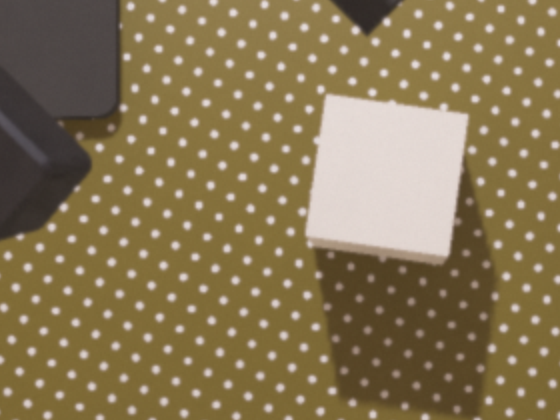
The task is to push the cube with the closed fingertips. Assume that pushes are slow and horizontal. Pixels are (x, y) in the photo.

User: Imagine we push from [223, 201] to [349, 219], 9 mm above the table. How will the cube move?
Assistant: It slides, and turns counterclockwise by about 20° (seen from above).
